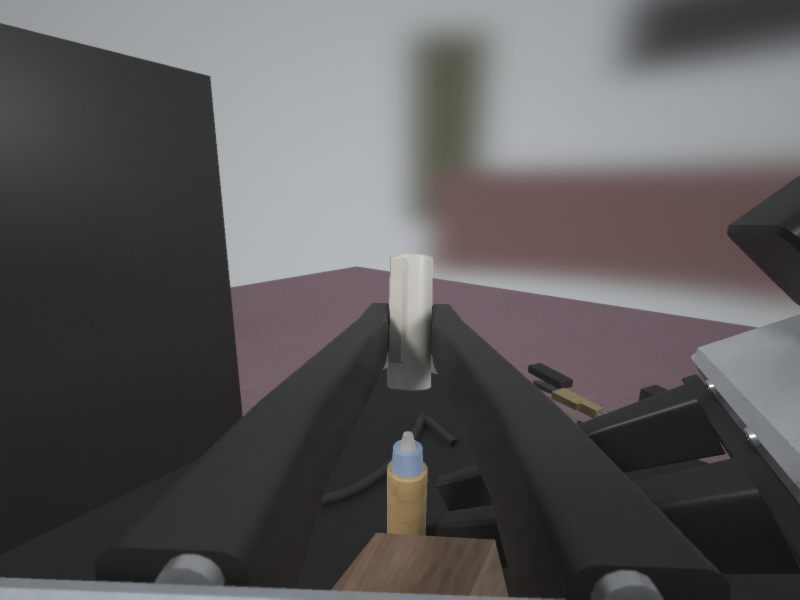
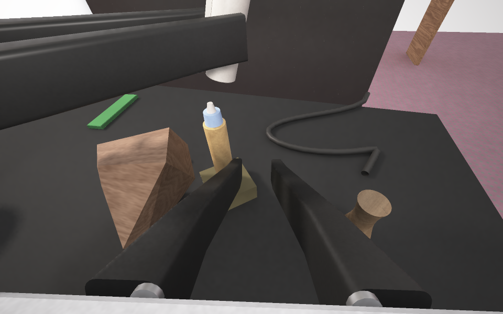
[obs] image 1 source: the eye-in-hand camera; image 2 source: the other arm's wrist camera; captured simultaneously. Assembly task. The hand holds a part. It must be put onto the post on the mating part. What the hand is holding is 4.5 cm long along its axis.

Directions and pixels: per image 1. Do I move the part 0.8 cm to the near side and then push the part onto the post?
No. Tilt the part's top 18° to the near side, pivoting on its leading end. Then make that move, and slide it straight on.
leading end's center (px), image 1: [409, 386]
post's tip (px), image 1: [408, 434]
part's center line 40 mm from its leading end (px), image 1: [411, 271]
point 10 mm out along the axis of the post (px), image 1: [408, 407]
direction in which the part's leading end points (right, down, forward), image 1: [-0.02, 1.00, -0.06]
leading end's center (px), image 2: [220, 77]
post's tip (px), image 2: [209, 103]
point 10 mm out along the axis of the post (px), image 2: [205, 85]
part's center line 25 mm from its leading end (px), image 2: [228, 19]
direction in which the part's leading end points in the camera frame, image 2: [-0.24, 0.75, 0.62]
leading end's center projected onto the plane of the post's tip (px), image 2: [224, 100]
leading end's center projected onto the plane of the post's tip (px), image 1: [408, 420]
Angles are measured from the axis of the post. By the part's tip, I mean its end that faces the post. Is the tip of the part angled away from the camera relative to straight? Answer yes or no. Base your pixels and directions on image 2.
no
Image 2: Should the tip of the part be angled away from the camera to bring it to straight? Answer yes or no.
yes
